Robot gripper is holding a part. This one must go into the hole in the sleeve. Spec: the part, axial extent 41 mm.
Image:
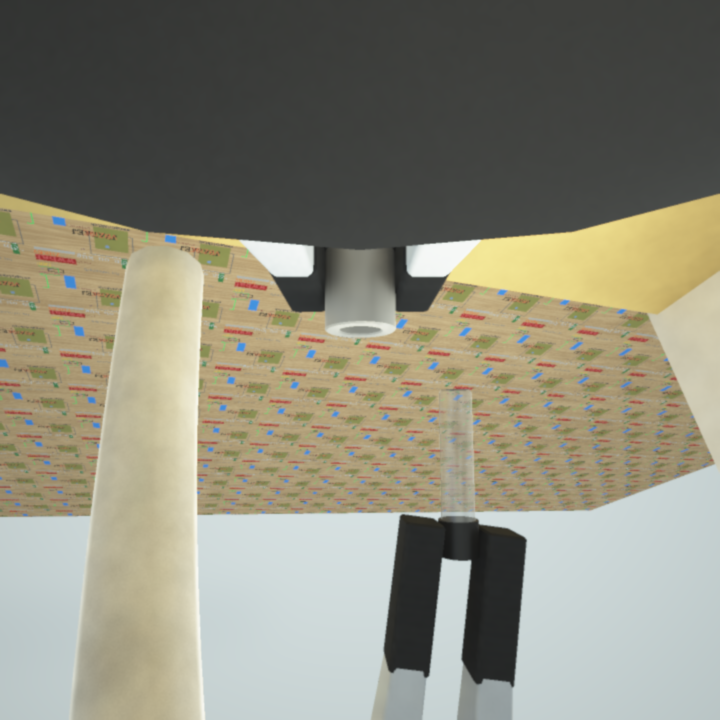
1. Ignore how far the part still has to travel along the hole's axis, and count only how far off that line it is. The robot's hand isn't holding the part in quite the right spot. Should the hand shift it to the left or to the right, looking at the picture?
It should shift it to the left.

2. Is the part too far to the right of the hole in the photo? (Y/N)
Y

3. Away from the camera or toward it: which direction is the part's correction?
Toward the camera.

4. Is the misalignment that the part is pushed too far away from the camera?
Yes

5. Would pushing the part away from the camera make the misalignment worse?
Yes
